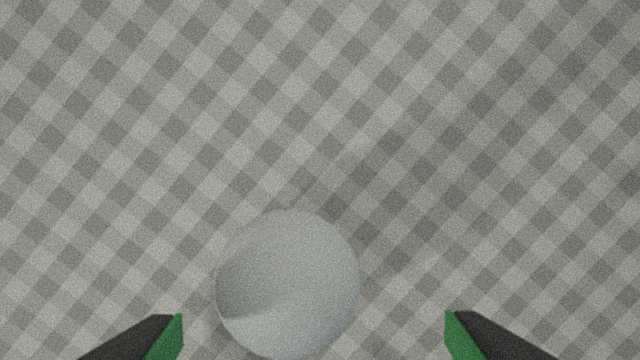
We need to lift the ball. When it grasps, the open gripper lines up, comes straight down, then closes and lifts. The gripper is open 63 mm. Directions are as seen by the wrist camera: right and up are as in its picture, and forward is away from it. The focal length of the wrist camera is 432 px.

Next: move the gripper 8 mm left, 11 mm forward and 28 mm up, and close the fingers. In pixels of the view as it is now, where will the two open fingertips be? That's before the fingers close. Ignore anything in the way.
[167, 210] and [402, 208]

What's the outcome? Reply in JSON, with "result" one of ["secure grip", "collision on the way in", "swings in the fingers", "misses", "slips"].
{"result": "slips"}
